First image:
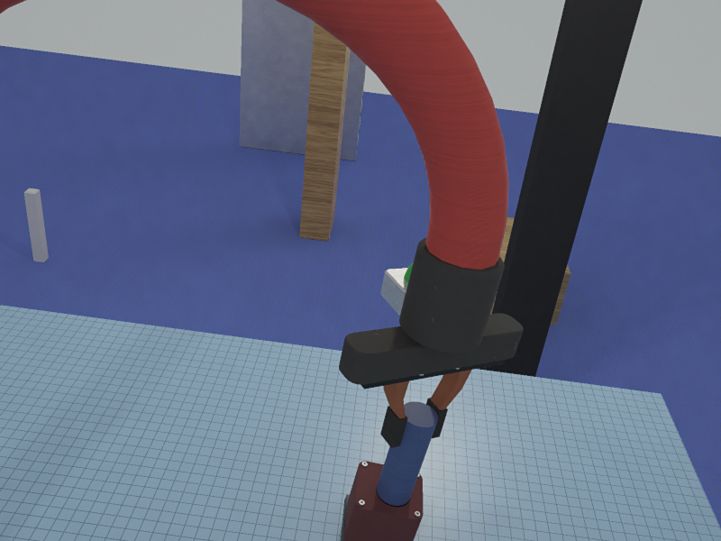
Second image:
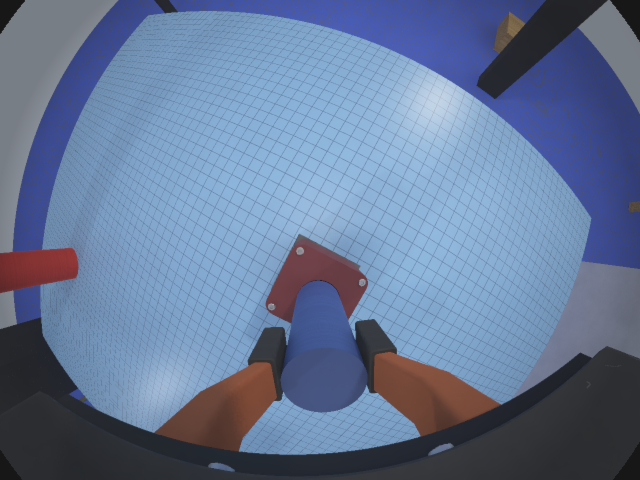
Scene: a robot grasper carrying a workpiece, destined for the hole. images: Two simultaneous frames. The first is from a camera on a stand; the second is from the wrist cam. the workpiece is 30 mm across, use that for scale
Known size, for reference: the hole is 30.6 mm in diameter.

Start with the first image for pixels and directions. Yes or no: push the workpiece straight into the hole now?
Yes. It's lined up and straight, so push it straight in.
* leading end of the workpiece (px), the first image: (393, 491)
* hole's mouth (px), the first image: (393, 492)
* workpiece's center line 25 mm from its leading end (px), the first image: (400, 471)
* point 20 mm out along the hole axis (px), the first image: (399, 476)
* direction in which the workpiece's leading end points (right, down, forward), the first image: [-0.21, 0.84, 0.50]
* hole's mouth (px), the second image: (318, 301)
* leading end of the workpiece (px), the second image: (318, 301)
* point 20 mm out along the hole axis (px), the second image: (319, 311)
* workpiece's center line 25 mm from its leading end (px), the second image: (319, 315)
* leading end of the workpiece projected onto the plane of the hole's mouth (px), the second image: (317, 300)
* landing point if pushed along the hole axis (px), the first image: (393, 492)

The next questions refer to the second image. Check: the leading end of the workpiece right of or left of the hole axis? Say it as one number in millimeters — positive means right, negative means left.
-0.2

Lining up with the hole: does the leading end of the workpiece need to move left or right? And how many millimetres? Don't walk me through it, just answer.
0.2 mm right
